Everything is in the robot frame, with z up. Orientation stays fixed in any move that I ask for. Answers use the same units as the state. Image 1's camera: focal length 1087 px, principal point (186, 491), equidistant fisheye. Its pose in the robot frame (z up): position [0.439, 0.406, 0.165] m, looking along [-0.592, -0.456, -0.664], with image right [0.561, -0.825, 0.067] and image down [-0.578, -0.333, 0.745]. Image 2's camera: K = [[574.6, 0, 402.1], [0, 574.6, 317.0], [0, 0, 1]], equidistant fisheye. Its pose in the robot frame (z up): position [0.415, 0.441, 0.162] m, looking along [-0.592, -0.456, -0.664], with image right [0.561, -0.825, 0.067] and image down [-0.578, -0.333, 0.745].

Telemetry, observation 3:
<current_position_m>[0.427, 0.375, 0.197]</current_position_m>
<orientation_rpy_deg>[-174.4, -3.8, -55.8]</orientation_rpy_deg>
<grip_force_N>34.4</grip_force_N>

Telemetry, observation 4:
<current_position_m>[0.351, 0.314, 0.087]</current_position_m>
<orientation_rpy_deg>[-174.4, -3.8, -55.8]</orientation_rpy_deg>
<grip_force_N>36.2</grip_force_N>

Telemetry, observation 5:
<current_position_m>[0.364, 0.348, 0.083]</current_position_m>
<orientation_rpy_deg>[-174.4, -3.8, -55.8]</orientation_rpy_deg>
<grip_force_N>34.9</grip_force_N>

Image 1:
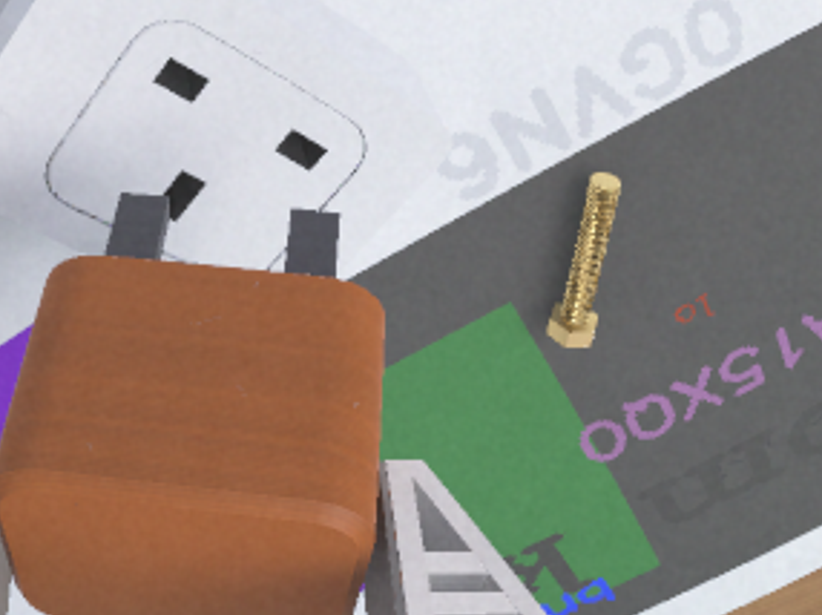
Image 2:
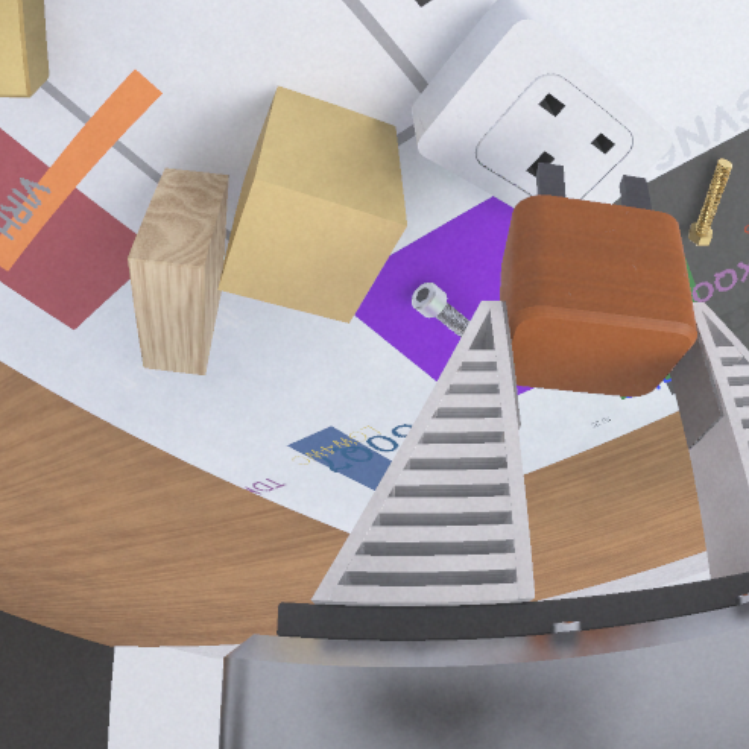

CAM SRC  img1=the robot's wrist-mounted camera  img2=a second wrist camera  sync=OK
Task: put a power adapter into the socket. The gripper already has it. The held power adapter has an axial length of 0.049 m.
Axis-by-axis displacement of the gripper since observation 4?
[0.013, 0.034, -0.004]

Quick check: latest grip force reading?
34.9 N

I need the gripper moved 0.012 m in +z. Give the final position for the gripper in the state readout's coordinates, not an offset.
[0.364, 0.348, 0.095]

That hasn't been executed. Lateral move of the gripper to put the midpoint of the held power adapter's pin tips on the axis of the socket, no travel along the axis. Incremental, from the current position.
[0.001, 0.002, 0.000]
